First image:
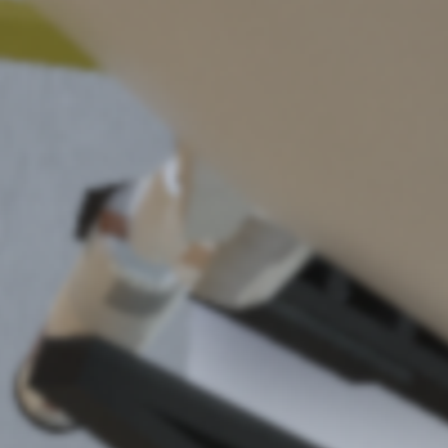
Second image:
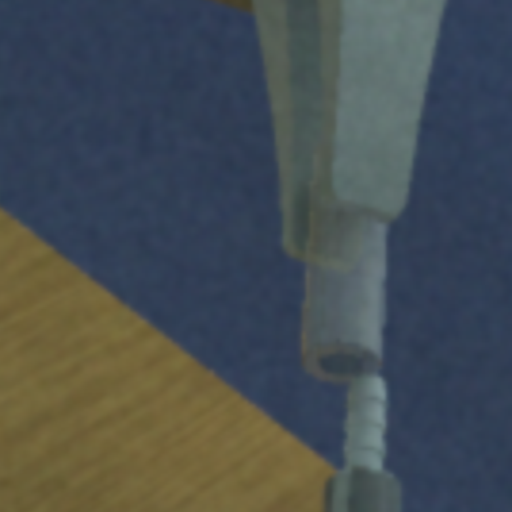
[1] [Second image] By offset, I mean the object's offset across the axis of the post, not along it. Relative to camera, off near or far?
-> Near
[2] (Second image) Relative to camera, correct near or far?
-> Far
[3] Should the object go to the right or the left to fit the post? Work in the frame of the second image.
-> It should go to the right.
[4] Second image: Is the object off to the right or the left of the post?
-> It's off to the left.
